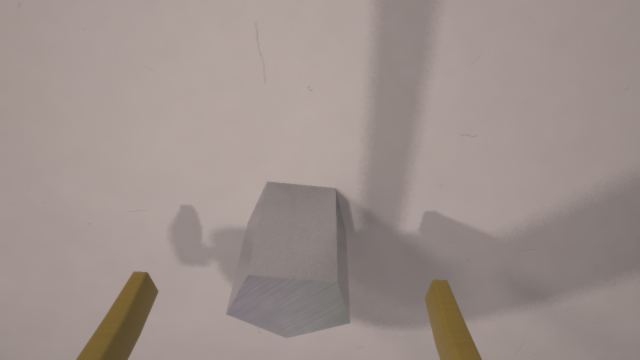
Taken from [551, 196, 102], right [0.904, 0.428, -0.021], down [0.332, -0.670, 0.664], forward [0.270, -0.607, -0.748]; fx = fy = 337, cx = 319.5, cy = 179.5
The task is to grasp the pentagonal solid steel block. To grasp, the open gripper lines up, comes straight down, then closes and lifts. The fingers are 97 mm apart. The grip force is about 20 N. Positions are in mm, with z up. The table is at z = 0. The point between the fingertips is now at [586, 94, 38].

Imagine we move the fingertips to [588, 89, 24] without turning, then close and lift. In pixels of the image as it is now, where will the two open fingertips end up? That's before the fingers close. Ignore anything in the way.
[170, 258] and [415, 264]

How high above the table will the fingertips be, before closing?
24 mm

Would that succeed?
Yes
